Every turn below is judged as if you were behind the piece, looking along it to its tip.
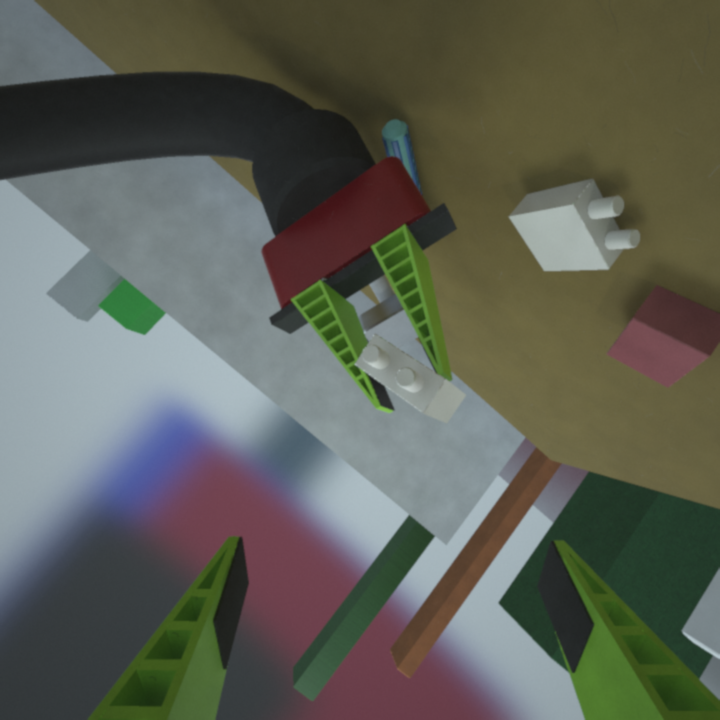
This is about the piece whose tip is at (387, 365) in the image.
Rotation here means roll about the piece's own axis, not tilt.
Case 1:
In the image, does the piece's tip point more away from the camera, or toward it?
toward

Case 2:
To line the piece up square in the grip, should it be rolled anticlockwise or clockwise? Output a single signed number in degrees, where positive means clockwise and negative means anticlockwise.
-29.2

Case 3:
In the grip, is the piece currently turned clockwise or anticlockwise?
clockwise
